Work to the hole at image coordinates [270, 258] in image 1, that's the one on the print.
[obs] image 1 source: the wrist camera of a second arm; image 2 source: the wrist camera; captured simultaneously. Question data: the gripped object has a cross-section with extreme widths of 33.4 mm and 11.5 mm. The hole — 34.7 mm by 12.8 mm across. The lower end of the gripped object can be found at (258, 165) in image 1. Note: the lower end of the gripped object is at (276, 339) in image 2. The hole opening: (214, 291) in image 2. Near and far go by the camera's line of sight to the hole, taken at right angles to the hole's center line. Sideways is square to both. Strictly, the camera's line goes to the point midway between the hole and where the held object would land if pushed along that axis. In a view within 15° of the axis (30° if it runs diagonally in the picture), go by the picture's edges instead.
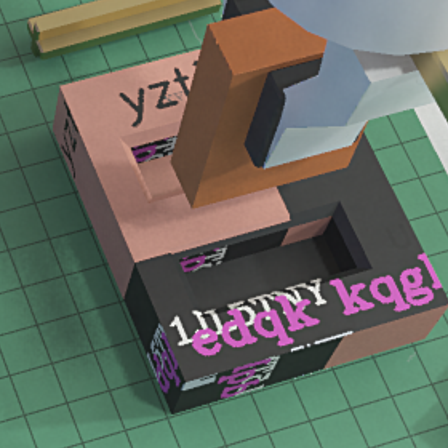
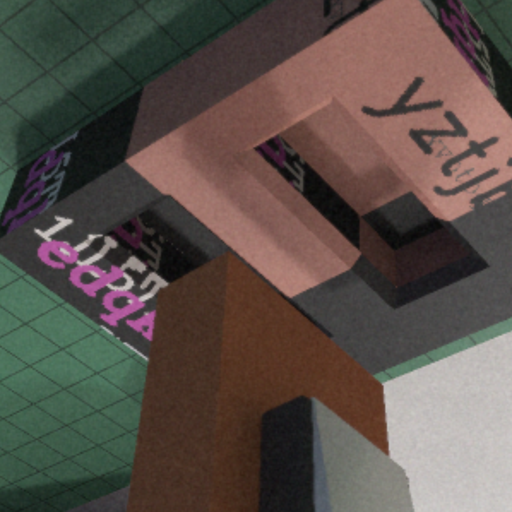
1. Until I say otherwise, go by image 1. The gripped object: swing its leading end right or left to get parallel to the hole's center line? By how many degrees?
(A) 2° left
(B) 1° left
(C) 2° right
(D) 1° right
A
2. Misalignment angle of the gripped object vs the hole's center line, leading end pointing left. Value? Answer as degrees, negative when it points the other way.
-2
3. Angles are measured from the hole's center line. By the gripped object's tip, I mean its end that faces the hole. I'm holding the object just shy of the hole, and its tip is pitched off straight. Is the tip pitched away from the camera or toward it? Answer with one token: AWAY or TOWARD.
TOWARD
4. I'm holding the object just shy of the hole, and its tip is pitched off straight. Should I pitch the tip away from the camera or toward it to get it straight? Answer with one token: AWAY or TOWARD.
AWAY
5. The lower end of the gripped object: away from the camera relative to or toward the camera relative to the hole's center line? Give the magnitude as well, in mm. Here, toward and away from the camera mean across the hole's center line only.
Away, 9 mm
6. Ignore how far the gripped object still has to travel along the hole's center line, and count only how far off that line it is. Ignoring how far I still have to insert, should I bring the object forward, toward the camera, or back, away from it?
I should bring it forward.
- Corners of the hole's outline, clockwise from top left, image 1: (180, 254), (334, 211), (360, 263), (203, 308)
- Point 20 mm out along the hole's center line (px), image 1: (293, 209)
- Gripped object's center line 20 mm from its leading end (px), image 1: (280, 104)
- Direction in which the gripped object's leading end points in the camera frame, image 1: [-0.03, 0.43, 0.90]
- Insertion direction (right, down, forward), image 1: [-0.04, 0.39, 0.92]
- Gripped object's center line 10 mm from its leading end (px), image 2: (275, 402)
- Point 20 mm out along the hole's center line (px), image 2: (200, 403)
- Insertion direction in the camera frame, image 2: [0.04, -0.66, 0.75]
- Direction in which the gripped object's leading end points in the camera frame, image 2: [0.00, -0.65, 0.76]
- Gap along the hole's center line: 16 mm
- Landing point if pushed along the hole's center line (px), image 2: (281, 252)
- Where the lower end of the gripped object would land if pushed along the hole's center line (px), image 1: (242, 205)
